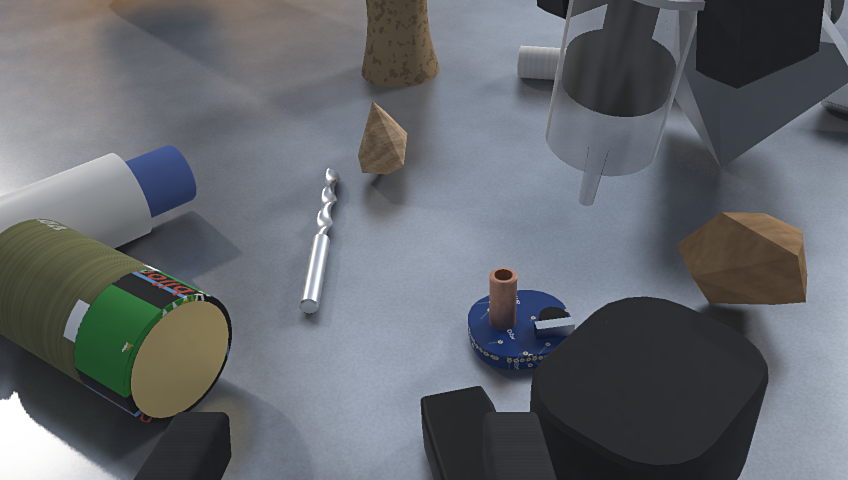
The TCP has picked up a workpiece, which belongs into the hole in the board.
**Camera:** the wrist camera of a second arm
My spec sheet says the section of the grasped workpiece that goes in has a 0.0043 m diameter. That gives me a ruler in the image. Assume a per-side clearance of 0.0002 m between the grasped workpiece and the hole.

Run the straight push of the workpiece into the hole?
No. Swing the workpiece's tail end 6 degrees left and 9 degrees to the far side, pivoting on its bottom. Shift the workpiece 18.6 mm left and 7.4 mm to the far side. Then slide it straight in.
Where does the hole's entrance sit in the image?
[503, 274]
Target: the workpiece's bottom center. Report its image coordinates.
[585, 200]
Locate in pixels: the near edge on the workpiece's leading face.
[585, 205]
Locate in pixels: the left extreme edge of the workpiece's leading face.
[578, 199]
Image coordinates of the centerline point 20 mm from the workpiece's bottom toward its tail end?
[603, 131]
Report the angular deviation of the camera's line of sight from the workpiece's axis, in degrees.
48
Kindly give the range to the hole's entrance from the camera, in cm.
21.8 cm
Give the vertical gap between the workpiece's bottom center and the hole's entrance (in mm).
28.6
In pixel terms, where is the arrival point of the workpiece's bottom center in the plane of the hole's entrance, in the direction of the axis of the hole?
[577, 297]
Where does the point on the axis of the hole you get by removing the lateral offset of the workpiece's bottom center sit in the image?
[505, 179]
